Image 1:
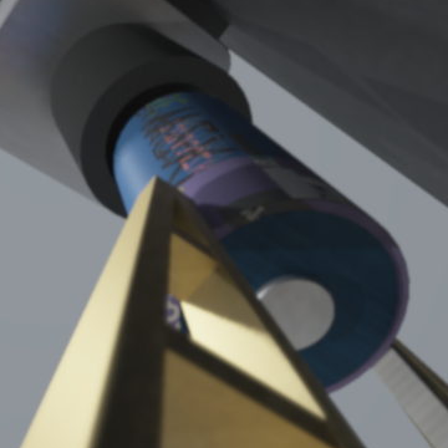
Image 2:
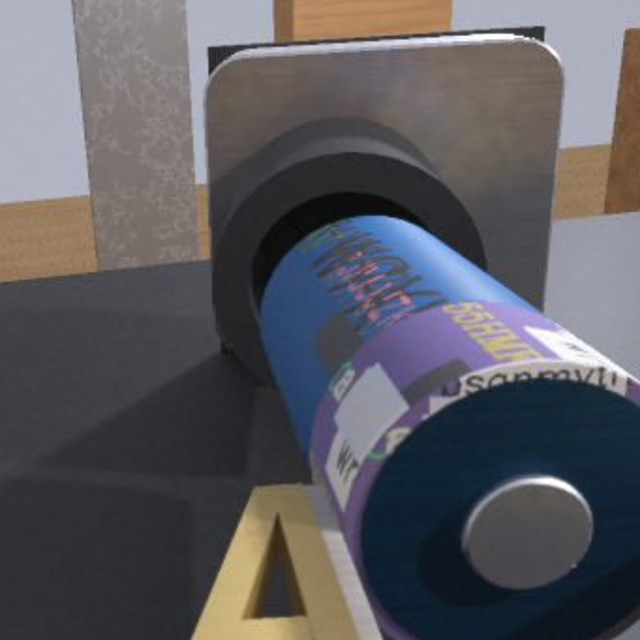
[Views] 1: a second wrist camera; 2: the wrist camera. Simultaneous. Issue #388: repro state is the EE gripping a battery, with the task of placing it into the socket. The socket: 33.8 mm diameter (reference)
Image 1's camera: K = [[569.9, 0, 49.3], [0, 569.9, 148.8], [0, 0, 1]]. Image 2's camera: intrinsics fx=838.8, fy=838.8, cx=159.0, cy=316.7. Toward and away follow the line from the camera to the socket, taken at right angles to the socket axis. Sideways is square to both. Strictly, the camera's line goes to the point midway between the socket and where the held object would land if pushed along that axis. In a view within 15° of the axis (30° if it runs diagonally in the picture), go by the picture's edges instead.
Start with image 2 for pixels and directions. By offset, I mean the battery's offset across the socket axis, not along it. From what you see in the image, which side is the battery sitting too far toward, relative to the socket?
The right
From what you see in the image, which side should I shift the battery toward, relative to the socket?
The left
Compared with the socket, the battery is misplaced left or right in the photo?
Right
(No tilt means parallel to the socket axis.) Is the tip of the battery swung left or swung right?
It's swung left.
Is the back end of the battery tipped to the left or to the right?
right
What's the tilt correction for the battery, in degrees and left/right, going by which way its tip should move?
10° right
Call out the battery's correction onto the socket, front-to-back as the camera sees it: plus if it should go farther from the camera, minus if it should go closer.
-1 mm
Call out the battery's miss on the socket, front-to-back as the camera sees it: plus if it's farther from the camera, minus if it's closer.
+1 mm
